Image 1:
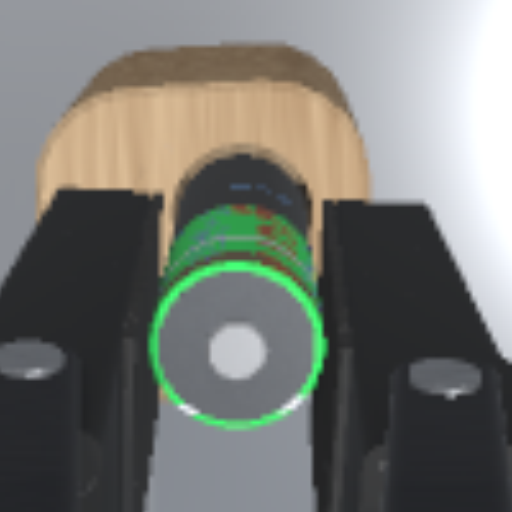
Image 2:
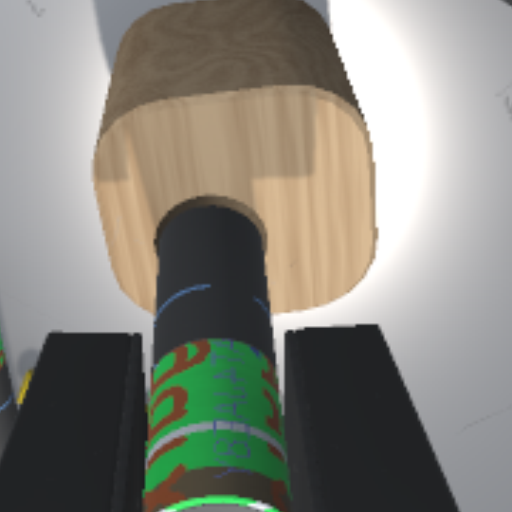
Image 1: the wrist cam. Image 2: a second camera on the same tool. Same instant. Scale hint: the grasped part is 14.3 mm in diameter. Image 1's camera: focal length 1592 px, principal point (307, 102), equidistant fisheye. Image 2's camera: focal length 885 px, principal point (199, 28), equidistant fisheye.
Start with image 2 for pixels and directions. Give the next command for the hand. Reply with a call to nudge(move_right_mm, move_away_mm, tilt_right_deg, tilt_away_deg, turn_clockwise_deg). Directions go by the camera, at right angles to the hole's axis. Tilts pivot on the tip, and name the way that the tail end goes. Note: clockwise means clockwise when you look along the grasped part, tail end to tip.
nudge(0.0, 0.1, 0, 0, 0)
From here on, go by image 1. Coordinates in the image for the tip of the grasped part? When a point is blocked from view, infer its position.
(242, 216)
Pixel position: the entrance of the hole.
(242, 213)
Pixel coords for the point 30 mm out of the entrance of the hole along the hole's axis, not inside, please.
(239, 282)
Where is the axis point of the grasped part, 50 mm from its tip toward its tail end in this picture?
(236, 347)
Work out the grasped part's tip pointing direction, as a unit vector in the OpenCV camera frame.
[-0.03, -0.14, 0.99]
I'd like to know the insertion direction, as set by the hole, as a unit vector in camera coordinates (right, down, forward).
[-0.03, -0.15, 0.99]
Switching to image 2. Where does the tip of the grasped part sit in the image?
(210, 247)
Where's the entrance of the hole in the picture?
(211, 243)
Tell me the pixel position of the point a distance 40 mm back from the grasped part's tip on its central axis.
(216, 467)
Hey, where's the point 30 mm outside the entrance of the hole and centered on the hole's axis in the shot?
(214, 393)
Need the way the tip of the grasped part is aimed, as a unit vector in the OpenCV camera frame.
[0.00, -0.35, 0.93]
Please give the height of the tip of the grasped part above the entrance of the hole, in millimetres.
1 mm
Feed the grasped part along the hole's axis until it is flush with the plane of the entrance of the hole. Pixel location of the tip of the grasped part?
(210, 242)
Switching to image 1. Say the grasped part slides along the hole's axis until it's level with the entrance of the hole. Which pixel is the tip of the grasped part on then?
(242, 214)
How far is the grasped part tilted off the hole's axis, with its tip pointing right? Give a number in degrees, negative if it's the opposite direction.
0.0
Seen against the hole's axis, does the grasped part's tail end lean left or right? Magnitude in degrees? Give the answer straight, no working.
0.0 degrees
